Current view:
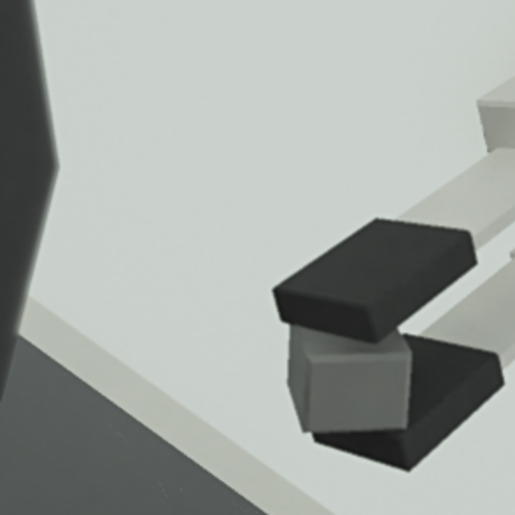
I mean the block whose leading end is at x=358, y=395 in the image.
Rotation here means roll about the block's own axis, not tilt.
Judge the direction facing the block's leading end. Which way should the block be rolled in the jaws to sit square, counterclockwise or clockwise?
Counterclockwise
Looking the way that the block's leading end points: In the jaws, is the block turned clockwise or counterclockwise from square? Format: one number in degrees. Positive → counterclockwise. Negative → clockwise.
17
